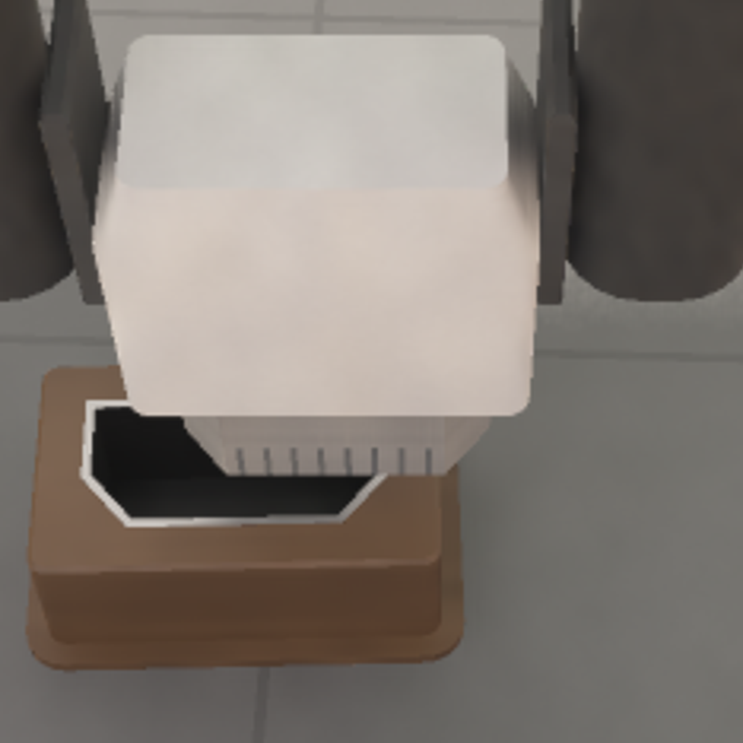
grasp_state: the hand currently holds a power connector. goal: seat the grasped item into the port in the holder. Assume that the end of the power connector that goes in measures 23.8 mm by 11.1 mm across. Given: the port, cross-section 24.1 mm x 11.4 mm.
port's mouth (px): [236, 460]
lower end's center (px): [337, 417]
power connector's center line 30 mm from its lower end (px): [317, 157]
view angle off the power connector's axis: 35 degrees
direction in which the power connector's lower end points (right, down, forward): [0.00, 0.49, 0.87]
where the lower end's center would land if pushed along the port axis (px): [341, 481]
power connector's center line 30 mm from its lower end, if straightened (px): [320, 147]
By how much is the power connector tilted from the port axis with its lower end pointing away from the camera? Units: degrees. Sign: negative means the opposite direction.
2
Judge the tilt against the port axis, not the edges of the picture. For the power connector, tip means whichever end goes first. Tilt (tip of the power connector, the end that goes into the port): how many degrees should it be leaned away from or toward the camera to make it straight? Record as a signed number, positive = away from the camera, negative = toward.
-2°
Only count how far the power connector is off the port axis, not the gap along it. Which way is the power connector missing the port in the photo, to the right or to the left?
It's missing it to the right.
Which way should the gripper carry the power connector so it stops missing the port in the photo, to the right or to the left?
It should carry it to the left.
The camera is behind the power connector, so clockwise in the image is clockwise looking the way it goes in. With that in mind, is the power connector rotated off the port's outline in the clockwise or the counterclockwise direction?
It's rotated off in the clockwise direction.
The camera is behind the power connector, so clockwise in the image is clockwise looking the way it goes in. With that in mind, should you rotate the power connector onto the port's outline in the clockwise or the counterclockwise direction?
Rotate it in the counterclockwise direction.
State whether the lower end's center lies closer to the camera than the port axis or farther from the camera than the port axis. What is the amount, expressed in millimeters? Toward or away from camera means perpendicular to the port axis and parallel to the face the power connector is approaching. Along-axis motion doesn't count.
closer, 3.2 mm
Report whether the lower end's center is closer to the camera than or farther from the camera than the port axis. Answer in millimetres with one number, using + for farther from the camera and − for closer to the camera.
-3.2
